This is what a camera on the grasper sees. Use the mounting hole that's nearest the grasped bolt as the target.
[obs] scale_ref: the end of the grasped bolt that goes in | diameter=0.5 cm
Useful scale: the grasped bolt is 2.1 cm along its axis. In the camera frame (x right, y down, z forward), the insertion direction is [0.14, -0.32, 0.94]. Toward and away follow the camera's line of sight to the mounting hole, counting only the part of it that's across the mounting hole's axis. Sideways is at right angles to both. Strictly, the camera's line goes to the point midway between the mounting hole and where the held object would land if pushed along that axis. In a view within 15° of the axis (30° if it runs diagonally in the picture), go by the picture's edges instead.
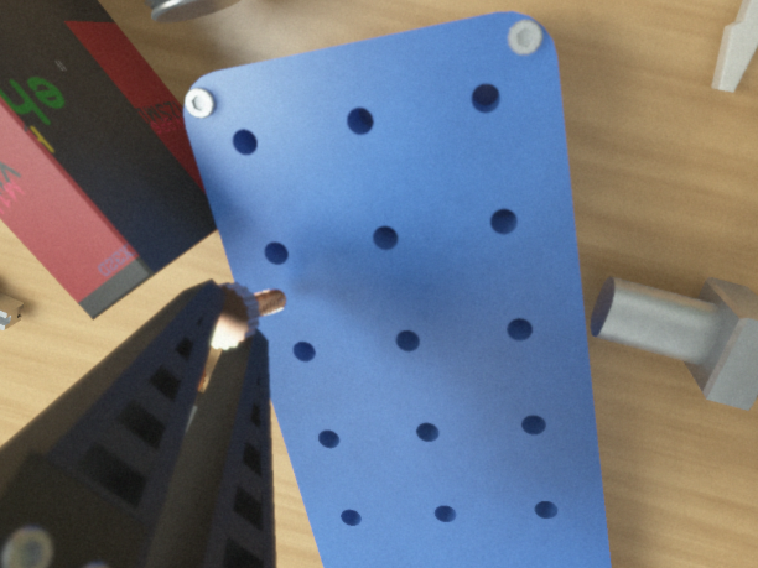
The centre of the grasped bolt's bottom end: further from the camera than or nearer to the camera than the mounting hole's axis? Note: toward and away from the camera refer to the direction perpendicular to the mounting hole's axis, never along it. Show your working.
Tip at (277, 299), mounting hole at (276, 253)
Gap along the axis ≈ 6.4 mm
Pushed straight in, it lands at (286, 287)
Its miss has a component of 19.4 px further from the camera
Scale that way ≈ 3.8 px/mm
Offset = 19.4 / 3.8 = 5.1 mm
Answer: further
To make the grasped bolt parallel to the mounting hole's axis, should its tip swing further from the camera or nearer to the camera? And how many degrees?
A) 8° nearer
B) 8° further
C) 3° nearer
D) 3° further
A
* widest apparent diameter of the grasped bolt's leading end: 22 px
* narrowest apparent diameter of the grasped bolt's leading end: 20 px
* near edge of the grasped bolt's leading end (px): (284, 292)
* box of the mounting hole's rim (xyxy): [264, 241, 288, 264]
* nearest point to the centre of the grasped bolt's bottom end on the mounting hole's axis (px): (265, 264)
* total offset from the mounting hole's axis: 8.6 mm
